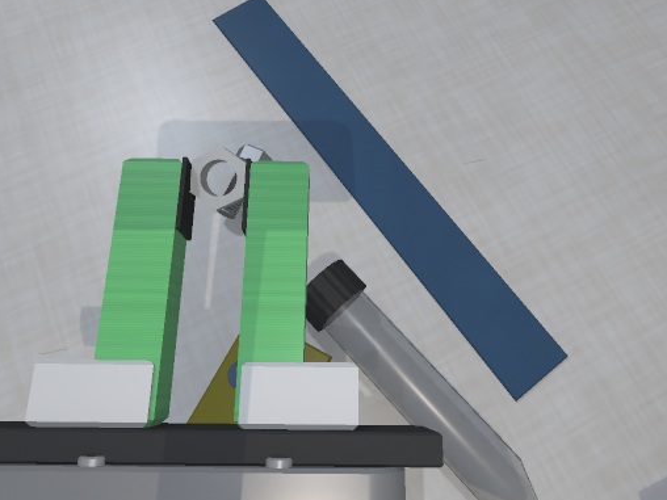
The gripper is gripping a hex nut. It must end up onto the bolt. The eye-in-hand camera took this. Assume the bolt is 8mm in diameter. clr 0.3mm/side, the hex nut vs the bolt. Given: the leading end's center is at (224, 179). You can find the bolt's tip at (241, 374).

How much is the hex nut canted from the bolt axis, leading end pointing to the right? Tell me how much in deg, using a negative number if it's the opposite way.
1
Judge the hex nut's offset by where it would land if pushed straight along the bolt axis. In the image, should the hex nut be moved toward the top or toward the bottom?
Bottom
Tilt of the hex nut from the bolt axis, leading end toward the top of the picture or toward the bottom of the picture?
up
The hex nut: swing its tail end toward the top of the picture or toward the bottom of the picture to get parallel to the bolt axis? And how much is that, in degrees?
up, 20°
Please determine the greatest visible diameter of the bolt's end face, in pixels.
30 px
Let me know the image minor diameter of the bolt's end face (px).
28 px
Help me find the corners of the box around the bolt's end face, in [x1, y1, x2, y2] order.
[227, 360, 255, 389]
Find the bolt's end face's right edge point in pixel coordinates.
(255, 374)
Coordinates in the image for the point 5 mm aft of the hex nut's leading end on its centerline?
(220, 178)
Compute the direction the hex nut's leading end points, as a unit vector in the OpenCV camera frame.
[0.00, 0.01, 1.00]
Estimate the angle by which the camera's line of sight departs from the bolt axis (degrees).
8°
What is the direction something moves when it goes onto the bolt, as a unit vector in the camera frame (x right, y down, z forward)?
[-0.02, 0.36, 0.93]
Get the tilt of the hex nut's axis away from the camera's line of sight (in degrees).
12°
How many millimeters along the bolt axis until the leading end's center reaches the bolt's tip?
Hard to tell from nearly end-on: roughly 26 to 43 mm. A side view would settle it.
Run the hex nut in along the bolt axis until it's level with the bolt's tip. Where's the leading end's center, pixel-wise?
(243, 223)
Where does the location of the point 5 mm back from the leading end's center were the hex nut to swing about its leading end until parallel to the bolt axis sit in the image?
(220, 171)
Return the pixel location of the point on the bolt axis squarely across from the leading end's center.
(219, 365)
